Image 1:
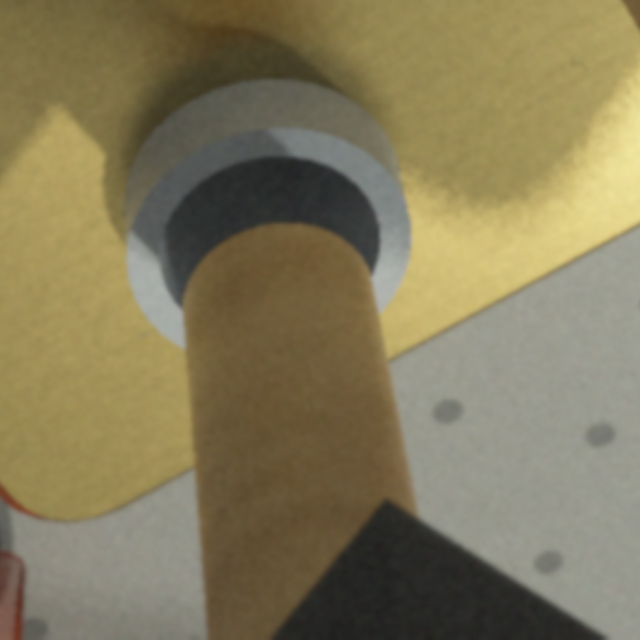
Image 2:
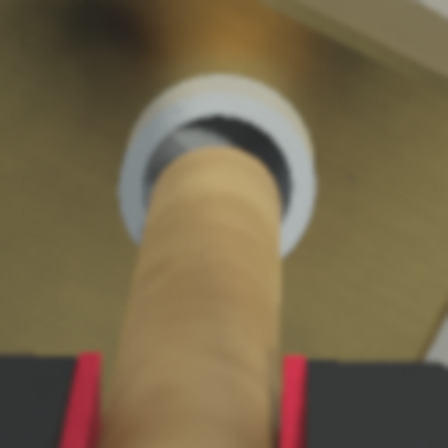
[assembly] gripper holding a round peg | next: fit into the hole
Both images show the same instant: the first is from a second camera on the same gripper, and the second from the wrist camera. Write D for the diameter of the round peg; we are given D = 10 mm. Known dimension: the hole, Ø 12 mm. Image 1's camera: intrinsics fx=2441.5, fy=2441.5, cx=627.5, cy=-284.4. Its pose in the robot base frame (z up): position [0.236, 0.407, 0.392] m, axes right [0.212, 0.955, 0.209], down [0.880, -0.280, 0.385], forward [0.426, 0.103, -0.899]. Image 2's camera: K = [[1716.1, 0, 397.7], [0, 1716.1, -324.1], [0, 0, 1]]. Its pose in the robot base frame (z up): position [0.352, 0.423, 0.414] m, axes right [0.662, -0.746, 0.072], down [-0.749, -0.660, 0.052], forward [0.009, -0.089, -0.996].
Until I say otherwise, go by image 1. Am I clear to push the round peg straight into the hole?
Yes. It's lined up and straight, so push it straight in.
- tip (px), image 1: [278, 304]
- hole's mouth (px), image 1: [271, 249]
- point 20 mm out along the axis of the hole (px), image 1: [304, 496]
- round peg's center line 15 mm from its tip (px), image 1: [304, 493]
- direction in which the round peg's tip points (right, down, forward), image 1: [-0.21, -0.38, 0.90]
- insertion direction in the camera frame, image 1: [-0.21, -0.38, 0.90]
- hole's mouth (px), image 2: [217, 188]
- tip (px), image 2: [214, 210]
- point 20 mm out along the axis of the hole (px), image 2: [207, 291]
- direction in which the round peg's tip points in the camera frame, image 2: [-0.07, -0.06, 1.00]
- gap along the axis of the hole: 0.49 cm
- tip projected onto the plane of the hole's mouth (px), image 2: [217, 188]
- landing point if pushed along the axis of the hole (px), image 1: [271, 249]
